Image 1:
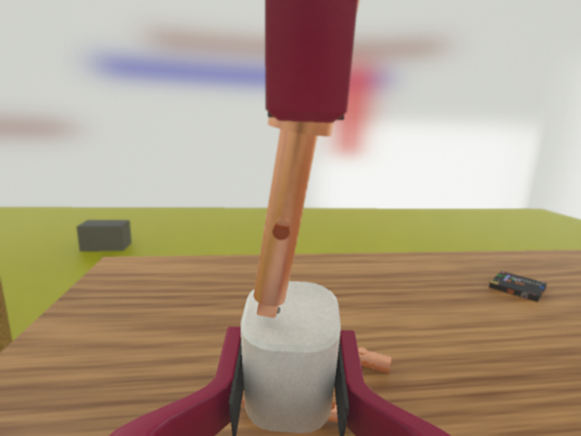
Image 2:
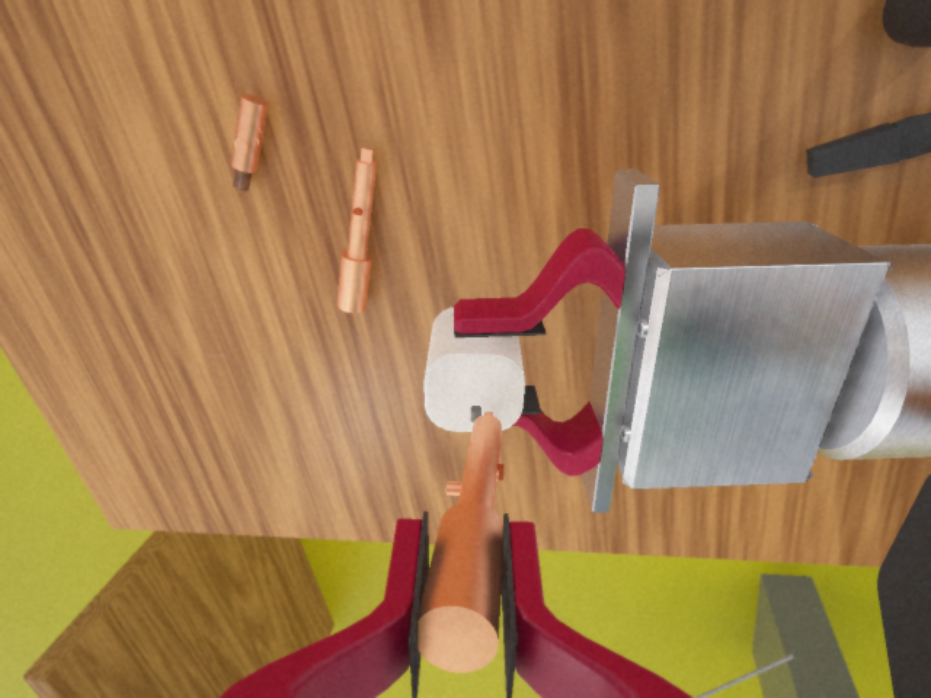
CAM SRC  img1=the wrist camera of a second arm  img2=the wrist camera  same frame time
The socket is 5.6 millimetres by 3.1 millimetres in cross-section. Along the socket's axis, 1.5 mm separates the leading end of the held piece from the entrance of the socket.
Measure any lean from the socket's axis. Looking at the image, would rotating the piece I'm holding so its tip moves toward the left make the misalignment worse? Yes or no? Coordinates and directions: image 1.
Yes
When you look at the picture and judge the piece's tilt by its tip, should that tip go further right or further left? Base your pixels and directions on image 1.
The tip should go further right.
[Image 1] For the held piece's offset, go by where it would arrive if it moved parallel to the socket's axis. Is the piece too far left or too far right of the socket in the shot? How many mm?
Left, 1 mm
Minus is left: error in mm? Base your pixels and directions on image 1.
-1 mm
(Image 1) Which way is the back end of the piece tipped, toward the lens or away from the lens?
Away from the lens
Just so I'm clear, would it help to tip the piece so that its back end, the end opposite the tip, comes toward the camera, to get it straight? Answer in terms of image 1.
Yes
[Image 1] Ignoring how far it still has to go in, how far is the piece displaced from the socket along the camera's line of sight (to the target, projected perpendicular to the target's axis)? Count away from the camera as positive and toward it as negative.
-3 mm
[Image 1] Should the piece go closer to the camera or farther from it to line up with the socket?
Farther
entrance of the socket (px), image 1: [269, 309]
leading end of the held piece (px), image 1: [266, 314]
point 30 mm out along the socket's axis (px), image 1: [269, 203]
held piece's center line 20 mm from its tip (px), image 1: [279, 241]
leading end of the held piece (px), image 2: [488, 419]
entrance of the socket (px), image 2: [475, 414]
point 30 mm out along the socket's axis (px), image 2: [475, 493]
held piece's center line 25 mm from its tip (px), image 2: [481, 471]
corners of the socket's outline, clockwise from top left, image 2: [470, 405], [481, 405], [481, 422], [470, 422]
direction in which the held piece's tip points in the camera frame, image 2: [0.11, -0.35, 0.93]
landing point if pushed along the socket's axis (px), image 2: [488, 415]
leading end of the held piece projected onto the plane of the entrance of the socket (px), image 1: [266, 318]
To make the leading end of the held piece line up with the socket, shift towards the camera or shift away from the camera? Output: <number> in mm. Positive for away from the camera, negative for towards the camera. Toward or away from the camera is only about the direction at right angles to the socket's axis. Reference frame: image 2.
-1
